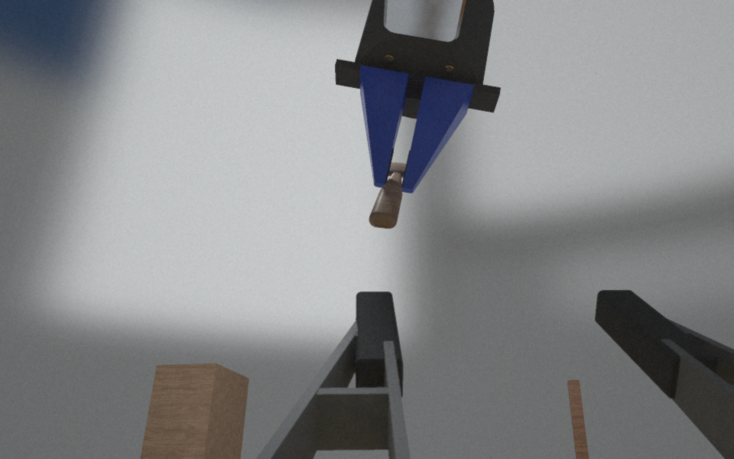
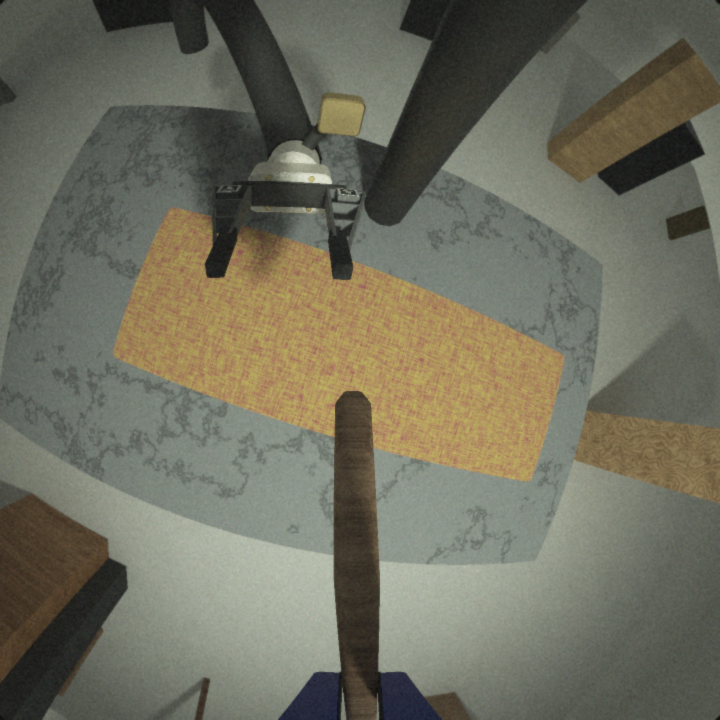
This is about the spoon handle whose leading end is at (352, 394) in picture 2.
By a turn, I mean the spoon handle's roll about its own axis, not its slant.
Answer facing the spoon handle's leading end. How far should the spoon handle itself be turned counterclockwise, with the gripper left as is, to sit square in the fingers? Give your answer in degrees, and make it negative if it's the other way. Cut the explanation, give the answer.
-4
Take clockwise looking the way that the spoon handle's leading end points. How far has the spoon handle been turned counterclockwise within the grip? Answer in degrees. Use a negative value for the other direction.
-4
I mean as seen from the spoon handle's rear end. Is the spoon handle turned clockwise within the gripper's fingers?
yes
